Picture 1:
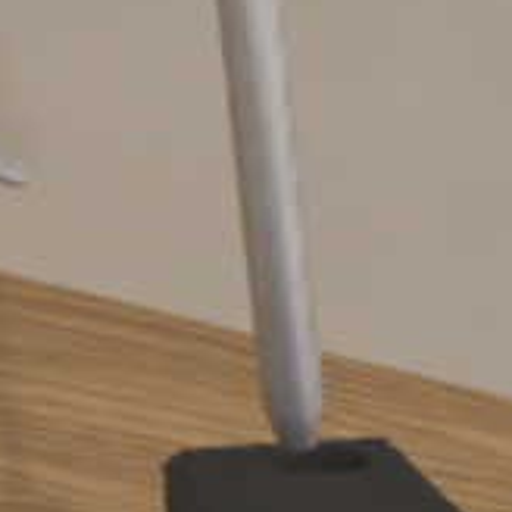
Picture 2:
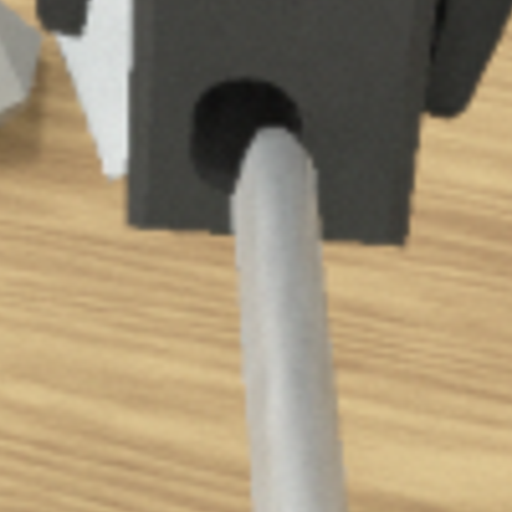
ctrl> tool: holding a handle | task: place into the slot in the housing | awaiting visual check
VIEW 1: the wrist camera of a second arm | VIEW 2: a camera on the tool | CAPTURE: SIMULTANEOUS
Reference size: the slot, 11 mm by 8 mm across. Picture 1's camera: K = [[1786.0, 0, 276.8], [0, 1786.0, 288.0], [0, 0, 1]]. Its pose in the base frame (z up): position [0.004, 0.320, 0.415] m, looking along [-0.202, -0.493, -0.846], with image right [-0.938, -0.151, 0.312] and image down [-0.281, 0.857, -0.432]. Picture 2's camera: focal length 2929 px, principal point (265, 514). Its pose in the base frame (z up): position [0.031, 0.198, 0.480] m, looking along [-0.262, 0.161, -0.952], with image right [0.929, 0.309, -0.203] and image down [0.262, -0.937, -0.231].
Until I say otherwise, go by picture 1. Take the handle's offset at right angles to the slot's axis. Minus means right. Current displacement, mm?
1.9 mm

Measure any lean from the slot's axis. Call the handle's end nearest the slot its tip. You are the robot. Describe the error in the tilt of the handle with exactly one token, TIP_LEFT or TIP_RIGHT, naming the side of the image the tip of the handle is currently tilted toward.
TIP_RIGHT

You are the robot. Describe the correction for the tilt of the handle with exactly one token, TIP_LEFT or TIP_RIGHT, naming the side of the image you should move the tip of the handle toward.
TIP_LEFT

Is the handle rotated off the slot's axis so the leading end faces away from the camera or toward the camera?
away

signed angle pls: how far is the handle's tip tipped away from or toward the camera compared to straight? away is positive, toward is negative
+5°

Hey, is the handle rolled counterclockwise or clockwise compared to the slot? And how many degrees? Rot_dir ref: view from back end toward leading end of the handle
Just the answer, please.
clockwise, 12°
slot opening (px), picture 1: (321, 460)
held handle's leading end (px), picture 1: (298, 443)
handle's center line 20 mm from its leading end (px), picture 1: (272, 209)
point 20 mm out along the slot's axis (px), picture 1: (312, 224)
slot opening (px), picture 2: (245, 138)
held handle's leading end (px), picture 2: (270, 154)
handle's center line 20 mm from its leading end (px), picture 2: (284, 323)
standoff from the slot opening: 1.6 mm
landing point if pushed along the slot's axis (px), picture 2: (270, 141)
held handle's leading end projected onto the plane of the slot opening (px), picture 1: (299, 461)

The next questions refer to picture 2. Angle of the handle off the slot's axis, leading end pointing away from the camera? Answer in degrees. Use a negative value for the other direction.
+5

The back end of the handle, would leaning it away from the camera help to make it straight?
Yes

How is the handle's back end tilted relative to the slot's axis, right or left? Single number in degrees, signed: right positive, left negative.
+5
